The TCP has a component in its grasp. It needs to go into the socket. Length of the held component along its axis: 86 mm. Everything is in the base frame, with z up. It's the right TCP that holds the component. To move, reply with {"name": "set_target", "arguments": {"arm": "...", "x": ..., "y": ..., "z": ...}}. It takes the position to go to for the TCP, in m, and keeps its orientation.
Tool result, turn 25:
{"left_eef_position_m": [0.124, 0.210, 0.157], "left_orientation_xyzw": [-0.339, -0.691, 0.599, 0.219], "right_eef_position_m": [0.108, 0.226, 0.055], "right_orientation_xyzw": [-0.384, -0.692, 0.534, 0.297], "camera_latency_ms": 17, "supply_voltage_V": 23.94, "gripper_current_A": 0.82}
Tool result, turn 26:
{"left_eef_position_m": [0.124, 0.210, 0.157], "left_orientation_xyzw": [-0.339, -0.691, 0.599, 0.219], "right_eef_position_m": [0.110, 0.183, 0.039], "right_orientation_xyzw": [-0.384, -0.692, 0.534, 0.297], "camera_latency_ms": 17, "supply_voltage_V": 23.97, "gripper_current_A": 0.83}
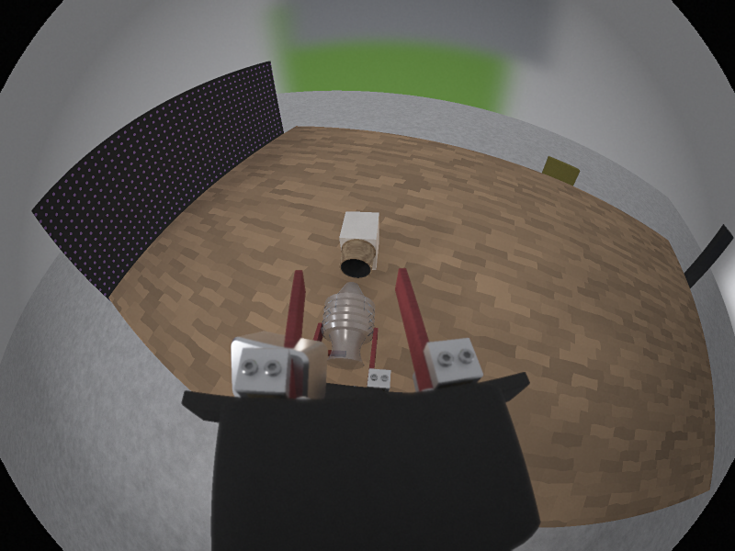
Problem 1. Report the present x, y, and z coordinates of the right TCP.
[0.110, 0.183, 0.039]
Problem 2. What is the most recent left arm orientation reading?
[-0.339, -0.691, 0.599, 0.219]
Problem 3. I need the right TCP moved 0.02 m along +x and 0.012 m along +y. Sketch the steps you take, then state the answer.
Now at [0.110, 0.183, 0.039]
Move by [0.020, 0.012, 0.000]
x: 0.110 + 0.020 = 0.130
y: 0.183 + 0.012 = 0.195
z: 0.039 + 0.000 = 0.039
Answer: {"name": "set_target", "arguments": {"arm": "right", "x": 0.130, "y": 0.195, "z": 0.039}}
